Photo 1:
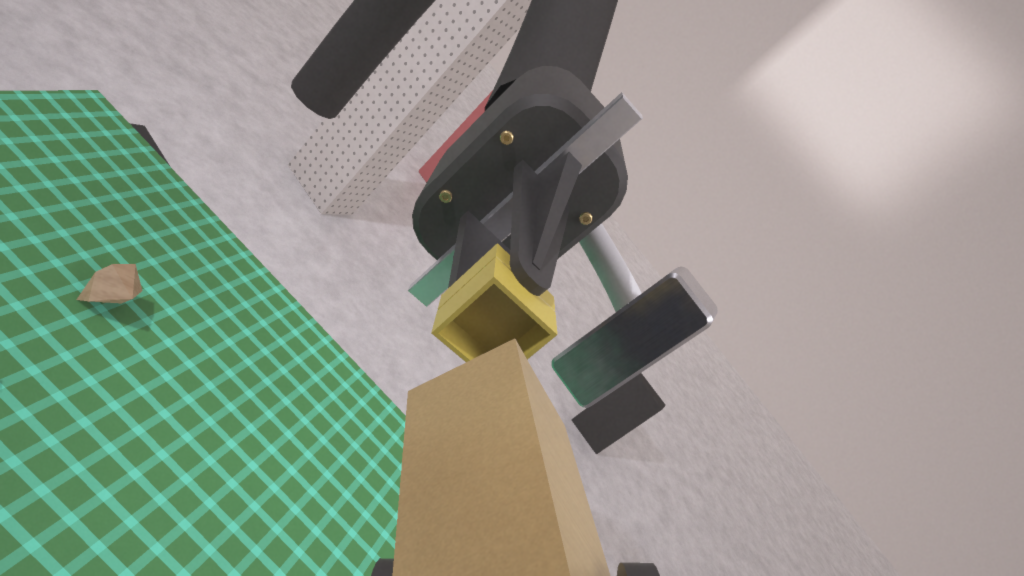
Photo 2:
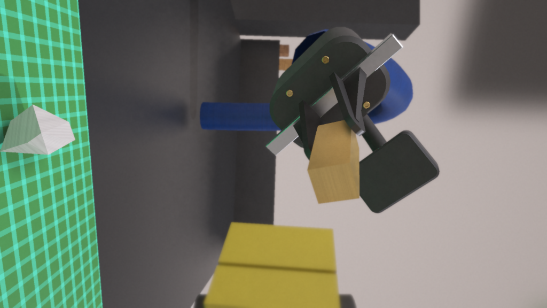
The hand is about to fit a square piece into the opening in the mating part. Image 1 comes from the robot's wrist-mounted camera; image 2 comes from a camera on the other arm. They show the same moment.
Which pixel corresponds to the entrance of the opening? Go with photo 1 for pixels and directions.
[494, 334]
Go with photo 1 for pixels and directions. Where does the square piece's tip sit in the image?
[488, 408]
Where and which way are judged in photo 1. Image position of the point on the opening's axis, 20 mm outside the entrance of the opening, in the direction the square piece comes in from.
[490, 375]
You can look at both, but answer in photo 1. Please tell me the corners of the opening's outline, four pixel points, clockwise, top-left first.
[438, 333], [493, 283], [550, 334], [494, 380]
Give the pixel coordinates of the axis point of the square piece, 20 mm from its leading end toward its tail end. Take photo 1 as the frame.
[499, 496]
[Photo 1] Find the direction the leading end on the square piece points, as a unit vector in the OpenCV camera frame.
[-0.11, -0.40, 0.91]
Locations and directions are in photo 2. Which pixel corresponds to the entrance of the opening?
[281, 263]
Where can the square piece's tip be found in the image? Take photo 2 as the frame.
[333, 184]
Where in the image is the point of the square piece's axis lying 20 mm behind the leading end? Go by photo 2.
[336, 161]
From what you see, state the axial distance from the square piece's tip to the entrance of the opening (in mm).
64.0
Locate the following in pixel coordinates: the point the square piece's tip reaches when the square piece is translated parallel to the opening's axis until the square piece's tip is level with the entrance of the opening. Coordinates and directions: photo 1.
[501, 254]
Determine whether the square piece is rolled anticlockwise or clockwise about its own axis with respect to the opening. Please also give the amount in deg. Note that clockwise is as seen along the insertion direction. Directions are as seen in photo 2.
18° clockwise
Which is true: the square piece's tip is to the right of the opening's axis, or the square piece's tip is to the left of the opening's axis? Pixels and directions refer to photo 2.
right
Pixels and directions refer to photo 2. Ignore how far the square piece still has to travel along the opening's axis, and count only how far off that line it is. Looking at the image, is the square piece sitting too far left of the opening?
No
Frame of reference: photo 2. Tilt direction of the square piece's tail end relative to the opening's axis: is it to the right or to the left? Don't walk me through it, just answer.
right
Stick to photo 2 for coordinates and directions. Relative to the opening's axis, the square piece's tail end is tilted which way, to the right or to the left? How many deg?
7° right
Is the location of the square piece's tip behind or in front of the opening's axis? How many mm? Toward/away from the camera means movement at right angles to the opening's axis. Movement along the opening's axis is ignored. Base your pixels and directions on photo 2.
16.1 mm behind
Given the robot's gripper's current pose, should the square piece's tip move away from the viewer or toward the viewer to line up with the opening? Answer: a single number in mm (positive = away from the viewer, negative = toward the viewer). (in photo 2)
-16.1
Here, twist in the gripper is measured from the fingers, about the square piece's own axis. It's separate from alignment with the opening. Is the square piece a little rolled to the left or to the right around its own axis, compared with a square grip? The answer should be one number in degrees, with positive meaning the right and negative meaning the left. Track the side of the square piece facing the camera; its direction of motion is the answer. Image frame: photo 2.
27
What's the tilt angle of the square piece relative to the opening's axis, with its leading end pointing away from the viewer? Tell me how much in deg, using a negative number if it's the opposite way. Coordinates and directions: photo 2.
3
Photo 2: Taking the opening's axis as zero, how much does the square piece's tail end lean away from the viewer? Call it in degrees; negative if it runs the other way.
-3
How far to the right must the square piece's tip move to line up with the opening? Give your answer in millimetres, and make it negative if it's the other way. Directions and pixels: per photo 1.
-0.1
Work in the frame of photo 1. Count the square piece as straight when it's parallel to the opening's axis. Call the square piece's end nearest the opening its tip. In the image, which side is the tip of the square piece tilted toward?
Left
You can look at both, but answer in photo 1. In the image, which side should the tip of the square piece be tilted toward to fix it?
Right
